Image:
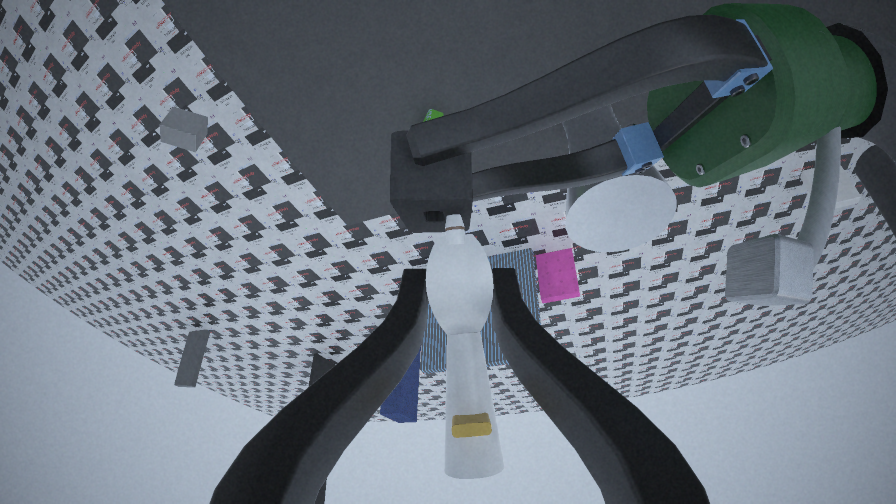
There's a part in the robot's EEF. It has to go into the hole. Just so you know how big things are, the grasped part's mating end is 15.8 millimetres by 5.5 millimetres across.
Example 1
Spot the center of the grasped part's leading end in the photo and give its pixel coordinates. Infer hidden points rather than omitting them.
(453, 218)
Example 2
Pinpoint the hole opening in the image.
(434, 217)
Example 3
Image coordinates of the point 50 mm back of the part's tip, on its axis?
(467, 384)
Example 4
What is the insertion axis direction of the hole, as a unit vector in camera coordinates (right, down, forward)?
[-0.02, -0.99, 0.14]
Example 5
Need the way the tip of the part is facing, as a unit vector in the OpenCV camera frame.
[-0.08, -0.99, 0.13]
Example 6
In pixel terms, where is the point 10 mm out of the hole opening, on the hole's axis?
(434, 248)
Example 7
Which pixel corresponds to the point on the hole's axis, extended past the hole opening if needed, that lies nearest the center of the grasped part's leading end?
(434, 223)
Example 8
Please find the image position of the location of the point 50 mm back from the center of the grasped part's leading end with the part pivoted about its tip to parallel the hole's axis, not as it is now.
(457, 384)
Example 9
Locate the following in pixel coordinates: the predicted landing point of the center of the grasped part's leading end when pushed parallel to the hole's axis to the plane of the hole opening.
(453, 211)
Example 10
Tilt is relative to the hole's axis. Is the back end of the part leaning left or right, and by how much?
Right, 4°
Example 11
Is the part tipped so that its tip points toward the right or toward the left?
Its tip points toward the left.
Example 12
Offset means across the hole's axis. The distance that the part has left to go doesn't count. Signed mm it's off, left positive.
-6.0 mm
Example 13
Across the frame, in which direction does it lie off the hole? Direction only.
right
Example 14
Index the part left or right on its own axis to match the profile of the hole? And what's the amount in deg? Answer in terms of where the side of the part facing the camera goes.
0°
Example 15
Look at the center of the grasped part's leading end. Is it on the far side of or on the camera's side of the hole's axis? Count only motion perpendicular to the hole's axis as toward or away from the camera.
Camera's side
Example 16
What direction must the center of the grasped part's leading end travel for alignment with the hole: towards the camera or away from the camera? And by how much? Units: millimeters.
Away, 7.0 mm
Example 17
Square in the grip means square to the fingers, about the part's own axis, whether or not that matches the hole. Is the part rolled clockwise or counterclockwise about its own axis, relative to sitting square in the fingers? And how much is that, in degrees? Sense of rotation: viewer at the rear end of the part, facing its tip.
0°
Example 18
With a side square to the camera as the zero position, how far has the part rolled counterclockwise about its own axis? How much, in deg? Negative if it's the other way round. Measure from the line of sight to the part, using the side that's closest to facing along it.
0
